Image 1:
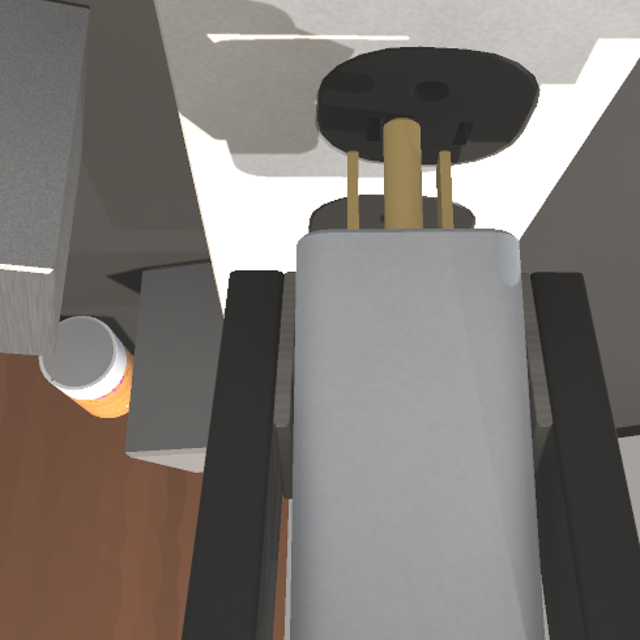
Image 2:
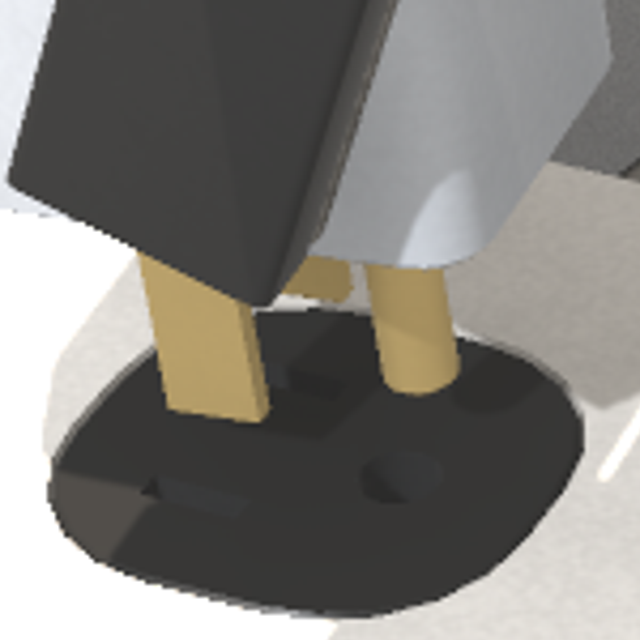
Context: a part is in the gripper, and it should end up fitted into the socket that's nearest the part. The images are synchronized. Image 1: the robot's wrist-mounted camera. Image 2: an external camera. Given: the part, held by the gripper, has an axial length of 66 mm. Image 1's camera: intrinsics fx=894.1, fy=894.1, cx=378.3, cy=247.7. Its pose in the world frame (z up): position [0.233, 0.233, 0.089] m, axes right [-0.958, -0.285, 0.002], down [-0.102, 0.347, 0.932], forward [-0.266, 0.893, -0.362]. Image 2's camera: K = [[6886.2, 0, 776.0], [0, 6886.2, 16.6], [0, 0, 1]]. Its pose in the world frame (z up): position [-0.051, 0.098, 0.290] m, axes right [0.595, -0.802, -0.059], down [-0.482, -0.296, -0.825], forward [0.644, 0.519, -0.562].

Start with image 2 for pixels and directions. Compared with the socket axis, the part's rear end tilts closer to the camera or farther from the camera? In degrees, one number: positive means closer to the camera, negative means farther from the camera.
-1

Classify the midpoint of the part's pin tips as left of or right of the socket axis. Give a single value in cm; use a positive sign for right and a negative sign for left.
0.2

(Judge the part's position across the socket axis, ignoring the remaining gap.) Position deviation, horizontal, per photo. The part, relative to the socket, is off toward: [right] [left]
Right

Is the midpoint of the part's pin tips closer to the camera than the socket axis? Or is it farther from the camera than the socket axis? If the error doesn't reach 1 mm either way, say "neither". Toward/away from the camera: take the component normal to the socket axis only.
farther

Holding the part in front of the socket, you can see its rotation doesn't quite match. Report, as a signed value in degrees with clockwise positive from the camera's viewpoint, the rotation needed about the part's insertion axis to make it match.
+4 degrees

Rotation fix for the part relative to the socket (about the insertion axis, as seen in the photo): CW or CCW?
CW

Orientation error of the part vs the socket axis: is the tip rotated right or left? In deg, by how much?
3° right
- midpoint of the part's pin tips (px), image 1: [399, 143]
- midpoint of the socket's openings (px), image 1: [424, 114]
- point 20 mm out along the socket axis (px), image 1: [427, 249]
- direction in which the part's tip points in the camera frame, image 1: [-0.01, -0.95, 0.31]
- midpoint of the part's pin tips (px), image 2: [336, 364]
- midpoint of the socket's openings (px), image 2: [316, 456]
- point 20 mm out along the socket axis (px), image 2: [284, 196]
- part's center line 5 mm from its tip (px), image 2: [325, 299]
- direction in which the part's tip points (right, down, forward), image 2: [0.11, 0.82, 0.55]
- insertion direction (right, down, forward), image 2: [0.06, 0.82, 0.56]
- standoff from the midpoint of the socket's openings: 0.5 cm
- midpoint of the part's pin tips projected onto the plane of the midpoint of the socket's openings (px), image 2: [344, 424]
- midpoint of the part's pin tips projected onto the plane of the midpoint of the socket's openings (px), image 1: [399, 112]
